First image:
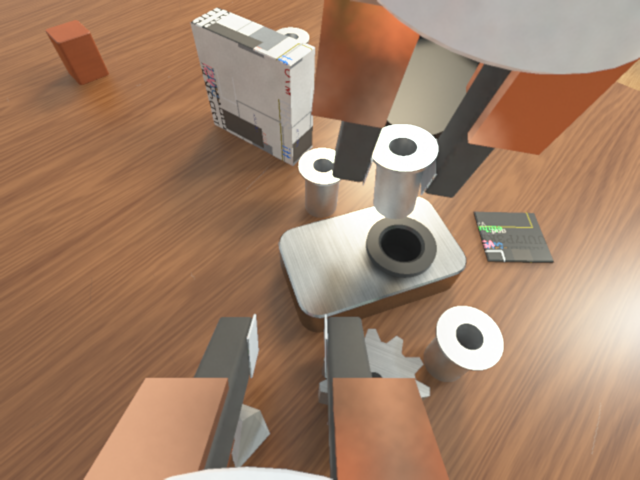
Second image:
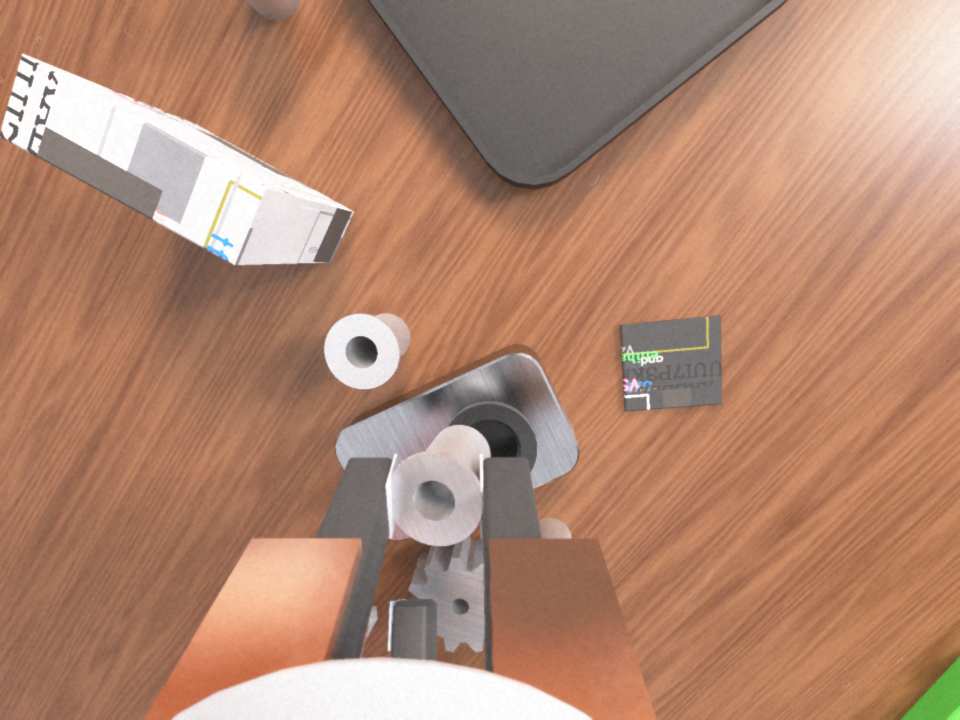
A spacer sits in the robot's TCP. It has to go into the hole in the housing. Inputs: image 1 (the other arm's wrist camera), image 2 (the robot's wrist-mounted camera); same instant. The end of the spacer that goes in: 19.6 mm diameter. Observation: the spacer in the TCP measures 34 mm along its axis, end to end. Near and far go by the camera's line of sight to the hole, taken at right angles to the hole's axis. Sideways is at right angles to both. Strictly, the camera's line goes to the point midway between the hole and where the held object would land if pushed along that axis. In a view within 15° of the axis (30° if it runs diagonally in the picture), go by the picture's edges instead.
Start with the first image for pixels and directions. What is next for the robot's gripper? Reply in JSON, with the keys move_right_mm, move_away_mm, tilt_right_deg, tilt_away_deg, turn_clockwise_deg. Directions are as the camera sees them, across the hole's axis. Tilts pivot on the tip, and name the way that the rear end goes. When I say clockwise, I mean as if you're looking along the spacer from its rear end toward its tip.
{"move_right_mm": 9.7, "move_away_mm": -4.6, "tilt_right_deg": 5, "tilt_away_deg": 1, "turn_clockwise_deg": 0}
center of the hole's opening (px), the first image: [401, 243]
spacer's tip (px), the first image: [394, 202]
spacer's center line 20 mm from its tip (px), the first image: [399, 171]
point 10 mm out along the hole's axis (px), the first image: [406, 231]
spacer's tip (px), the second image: [461, 453]
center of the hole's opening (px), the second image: [489, 449]
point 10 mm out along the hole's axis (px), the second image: [488, 459]
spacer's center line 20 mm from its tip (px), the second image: [446, 479]
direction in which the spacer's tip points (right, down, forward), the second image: [0.19, -0.20, 0.96]
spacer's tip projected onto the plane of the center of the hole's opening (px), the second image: [468, 430]
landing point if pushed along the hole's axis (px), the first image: [385, 230]

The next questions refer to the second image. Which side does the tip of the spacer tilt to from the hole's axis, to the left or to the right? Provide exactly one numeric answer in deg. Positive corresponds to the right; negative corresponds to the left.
+5.6
